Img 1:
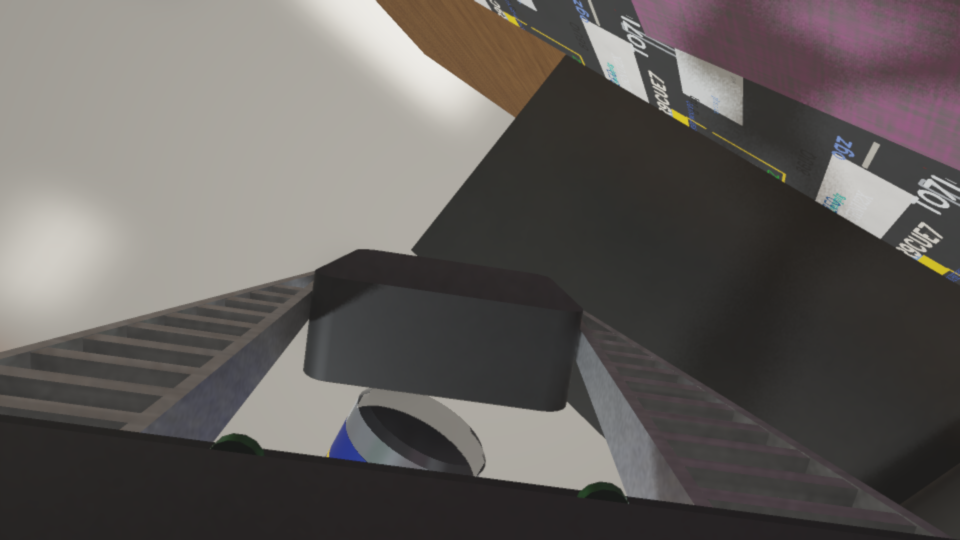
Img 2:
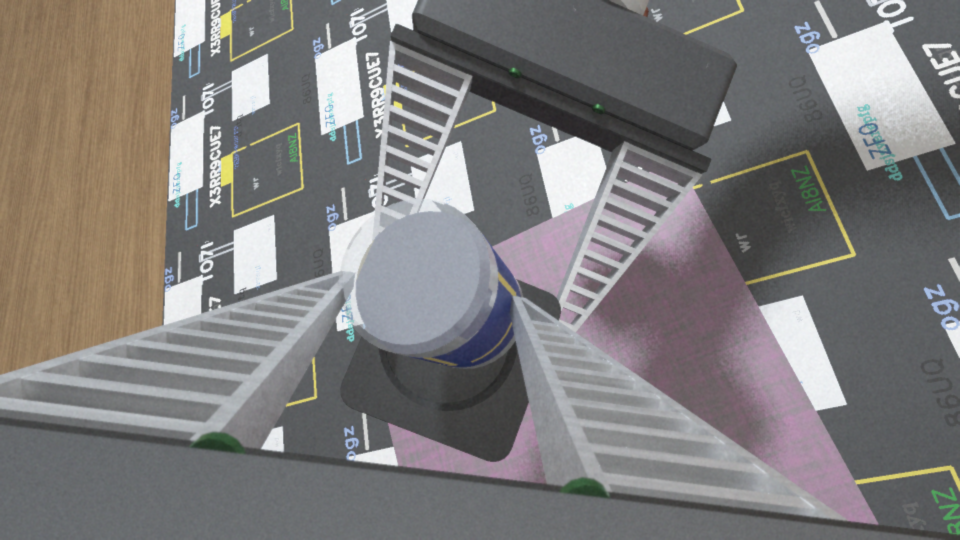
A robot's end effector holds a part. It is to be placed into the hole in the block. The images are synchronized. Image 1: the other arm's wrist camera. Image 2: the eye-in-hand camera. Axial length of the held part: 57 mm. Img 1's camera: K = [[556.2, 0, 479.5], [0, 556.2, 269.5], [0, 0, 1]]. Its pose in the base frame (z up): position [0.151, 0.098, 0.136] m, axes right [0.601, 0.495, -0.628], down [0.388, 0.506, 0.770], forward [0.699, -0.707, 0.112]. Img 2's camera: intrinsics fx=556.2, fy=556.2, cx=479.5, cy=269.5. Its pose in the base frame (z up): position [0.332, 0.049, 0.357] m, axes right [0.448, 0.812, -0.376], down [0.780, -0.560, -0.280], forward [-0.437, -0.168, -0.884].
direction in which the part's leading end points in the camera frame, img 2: [0.23, 0.23, 0.95]
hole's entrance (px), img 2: (449, 339)
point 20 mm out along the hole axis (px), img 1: (420, 426)
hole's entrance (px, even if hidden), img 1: (429, 358)
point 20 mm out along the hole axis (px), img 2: (452, 338)
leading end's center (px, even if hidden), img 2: (468, 311)
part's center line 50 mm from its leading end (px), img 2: (418, 278)
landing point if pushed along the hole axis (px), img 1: (434, 371)
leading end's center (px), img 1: (426, 422)
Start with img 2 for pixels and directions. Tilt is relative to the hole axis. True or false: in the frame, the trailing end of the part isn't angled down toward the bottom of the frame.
True
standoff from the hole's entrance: 14.0 mm
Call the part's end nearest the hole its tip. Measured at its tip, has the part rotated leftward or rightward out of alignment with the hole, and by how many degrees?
Rightward, 20°
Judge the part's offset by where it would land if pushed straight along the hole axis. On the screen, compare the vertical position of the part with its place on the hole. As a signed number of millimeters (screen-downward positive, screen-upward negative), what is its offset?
-9.1 mm
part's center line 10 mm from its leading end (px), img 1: (408, 453)
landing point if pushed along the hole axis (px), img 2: (464, 313)
